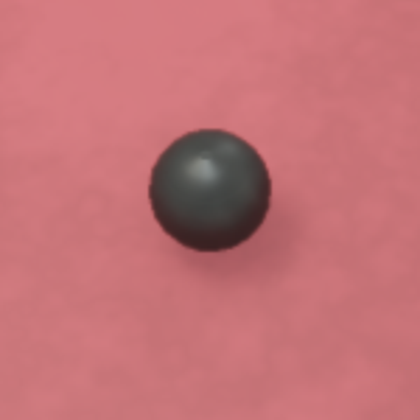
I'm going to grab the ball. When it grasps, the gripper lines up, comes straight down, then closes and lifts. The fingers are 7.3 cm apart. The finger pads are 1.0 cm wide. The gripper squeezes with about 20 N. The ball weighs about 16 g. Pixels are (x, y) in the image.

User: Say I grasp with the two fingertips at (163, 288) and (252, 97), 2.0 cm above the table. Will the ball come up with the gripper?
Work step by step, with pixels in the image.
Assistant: Way in: clear.
The fingers overlap it by 1.8 cm from their tips.
Width at the pads: 3.5 cm
Once gripped, the pads press on it about 10° from head-on.
Weight: about 16 g
Center of mass: (210, 190), 0.0 cm horizontally from the middle of where it's gripped
The pads can hold that.
Answer: Yes
